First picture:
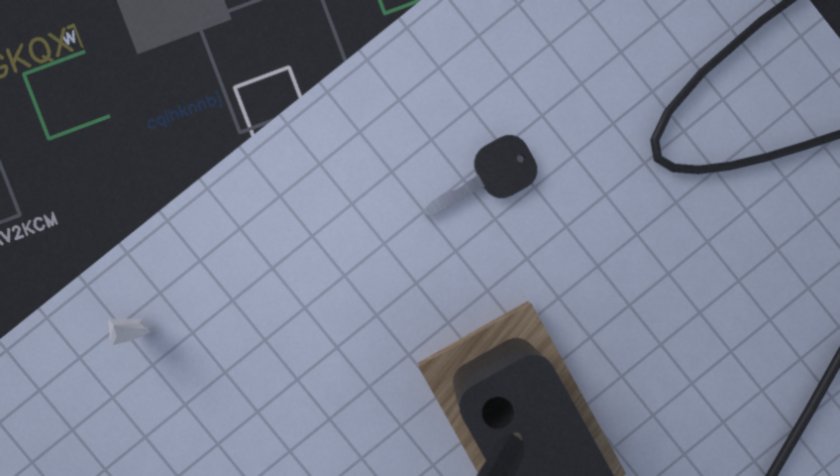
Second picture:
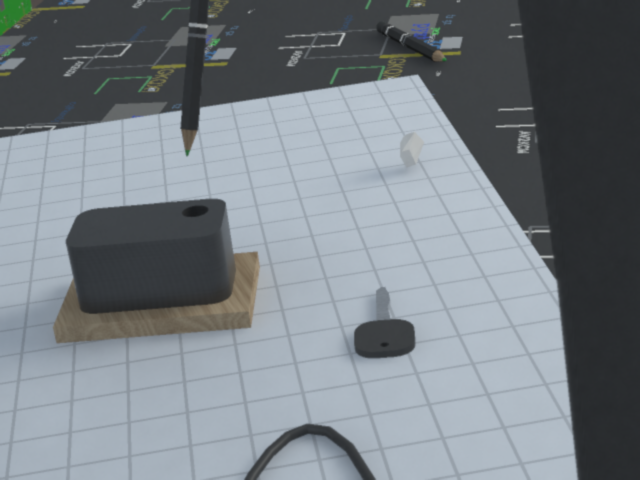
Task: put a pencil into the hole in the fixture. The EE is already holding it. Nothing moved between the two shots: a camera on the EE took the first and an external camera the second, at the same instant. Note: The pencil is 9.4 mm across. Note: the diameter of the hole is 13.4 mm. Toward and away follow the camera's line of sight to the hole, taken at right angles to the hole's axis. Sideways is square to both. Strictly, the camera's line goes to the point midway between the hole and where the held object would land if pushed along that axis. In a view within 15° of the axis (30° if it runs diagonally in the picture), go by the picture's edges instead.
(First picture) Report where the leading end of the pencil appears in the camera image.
(518, 433)
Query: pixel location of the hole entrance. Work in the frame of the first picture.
(497, 412)
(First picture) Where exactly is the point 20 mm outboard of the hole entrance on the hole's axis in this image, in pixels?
(506, 430)
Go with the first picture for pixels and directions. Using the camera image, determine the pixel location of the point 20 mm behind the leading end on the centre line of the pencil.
(507, 455)
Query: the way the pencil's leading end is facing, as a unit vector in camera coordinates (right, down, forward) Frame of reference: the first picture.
[0.35, 0.01, 0.94]
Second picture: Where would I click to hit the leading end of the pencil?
(187, 156)
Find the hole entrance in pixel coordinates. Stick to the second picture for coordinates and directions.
(195, 211)
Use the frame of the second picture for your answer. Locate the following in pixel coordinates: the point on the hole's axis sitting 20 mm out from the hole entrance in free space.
(189, 173)
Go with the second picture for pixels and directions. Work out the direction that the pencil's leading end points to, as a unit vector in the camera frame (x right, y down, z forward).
[-0.10, 0.98, 0.14]
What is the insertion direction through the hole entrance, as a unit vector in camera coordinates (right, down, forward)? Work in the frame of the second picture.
[0.11, 0.89, 0.44]
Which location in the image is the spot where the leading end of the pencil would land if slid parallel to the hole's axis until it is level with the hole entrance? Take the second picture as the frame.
(196, 214)
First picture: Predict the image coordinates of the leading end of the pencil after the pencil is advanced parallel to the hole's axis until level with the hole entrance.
(504, 406)
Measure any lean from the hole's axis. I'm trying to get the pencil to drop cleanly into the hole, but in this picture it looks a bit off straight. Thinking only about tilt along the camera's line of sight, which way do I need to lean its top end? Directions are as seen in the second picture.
Toward the camera
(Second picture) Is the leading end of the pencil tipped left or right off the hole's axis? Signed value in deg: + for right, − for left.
-14.1
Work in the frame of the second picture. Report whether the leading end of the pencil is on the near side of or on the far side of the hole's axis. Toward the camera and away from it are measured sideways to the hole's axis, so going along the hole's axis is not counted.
Near side
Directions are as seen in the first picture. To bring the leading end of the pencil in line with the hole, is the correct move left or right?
Left
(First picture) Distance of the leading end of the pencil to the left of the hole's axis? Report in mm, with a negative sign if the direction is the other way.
-3.5
